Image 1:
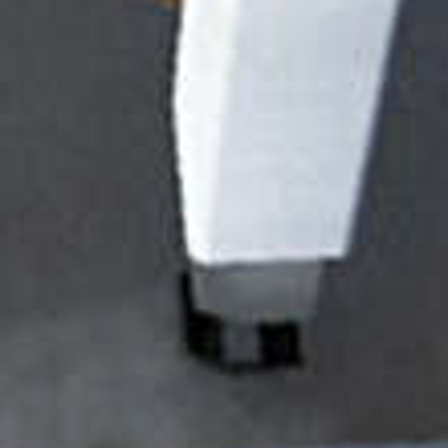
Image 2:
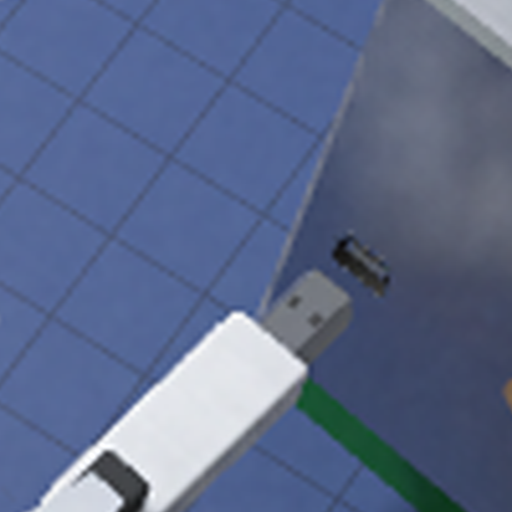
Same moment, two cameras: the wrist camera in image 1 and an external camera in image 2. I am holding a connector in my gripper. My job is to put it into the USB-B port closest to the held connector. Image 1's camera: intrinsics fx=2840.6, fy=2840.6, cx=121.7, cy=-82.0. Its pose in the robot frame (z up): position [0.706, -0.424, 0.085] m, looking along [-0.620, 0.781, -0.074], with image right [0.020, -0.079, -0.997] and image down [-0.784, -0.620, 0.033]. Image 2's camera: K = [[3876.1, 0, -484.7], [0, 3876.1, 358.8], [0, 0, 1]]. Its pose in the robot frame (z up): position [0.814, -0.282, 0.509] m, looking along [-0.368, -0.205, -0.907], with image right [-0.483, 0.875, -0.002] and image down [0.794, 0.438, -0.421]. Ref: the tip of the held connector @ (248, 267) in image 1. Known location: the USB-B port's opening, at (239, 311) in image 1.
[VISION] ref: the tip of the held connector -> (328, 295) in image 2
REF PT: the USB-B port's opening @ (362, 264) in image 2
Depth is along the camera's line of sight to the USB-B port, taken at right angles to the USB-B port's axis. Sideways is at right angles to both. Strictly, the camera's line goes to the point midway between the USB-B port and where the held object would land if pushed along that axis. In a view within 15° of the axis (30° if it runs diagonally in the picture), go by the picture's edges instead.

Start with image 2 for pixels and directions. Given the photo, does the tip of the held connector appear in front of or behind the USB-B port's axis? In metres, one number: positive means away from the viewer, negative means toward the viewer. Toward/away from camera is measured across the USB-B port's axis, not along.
0.0001
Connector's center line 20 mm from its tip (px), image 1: (273, 105)
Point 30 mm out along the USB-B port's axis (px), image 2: (207, 414)
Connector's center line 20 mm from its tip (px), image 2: (225, 394)
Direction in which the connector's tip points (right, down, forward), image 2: [0.71, -0.63, 0.30]
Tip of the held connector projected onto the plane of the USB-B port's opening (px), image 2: (361, 263)
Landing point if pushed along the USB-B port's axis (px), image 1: (240, 313)
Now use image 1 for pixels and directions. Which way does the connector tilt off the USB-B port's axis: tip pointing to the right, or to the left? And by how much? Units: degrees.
0 deg
